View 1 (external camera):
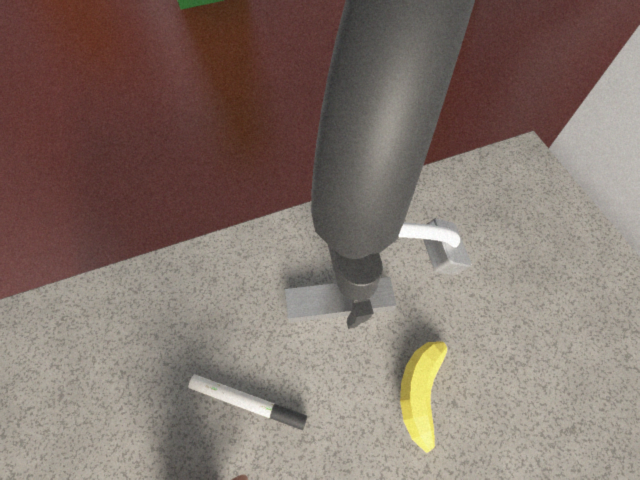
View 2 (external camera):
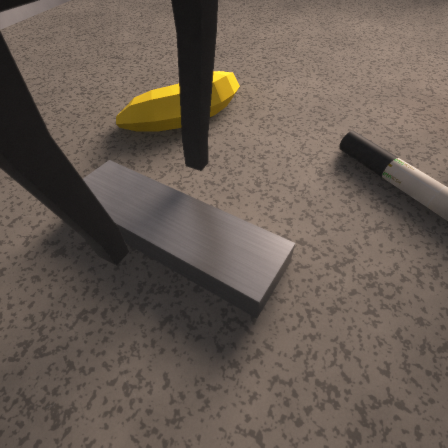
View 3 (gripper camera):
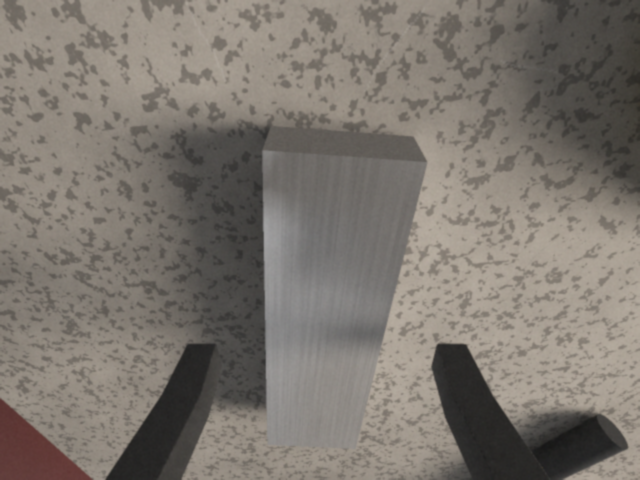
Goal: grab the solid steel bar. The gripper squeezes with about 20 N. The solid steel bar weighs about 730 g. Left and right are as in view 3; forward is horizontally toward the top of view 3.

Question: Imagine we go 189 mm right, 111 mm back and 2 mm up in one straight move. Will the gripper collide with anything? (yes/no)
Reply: no
